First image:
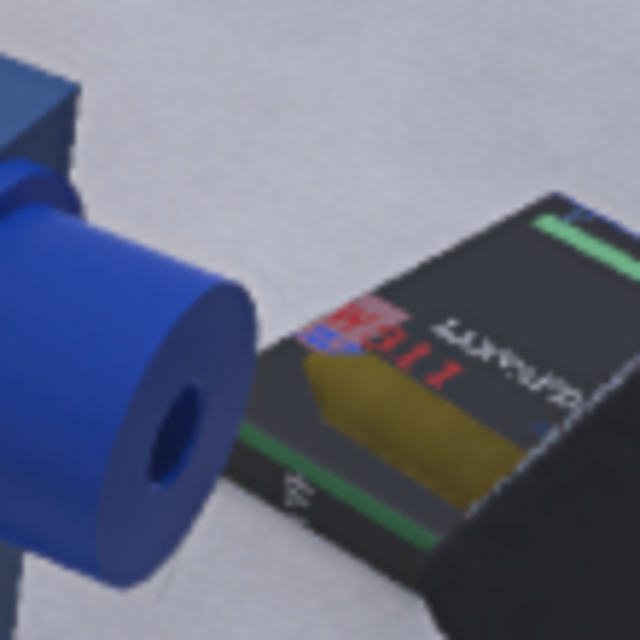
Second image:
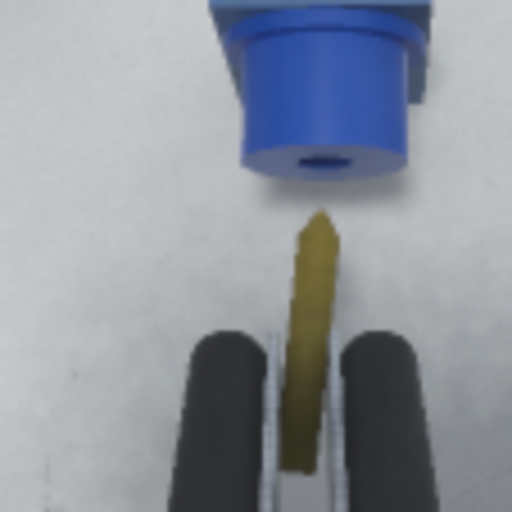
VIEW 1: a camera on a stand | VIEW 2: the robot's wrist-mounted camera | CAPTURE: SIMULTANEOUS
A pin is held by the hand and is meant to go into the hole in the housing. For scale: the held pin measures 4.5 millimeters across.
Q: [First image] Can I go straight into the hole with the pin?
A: No. Swing the pin's tail end 11° toward the top of the picture, pivoting on its leading end. Shift the pin 6.6 mm toward the bottom of the picture and 4.9 mm further from the camera. Then slide it straight in.
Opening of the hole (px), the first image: (178, 436)
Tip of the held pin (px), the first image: (307, 360)
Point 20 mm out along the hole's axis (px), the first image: (505, 572)
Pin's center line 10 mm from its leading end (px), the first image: (459, 459)
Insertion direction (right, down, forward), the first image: [-0.83, -0.32, 0.47]
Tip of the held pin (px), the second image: (321, 211)
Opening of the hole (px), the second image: (324, 163)
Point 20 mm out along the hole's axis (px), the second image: (325, 344)
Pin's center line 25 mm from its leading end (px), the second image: (297, 449)
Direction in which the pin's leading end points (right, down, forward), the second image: [0.10, -0.99, 0.10]
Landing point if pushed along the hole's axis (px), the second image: (321, 146)
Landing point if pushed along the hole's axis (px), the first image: (194, 314)
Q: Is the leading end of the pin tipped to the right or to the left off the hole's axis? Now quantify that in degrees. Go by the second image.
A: Right, 6°
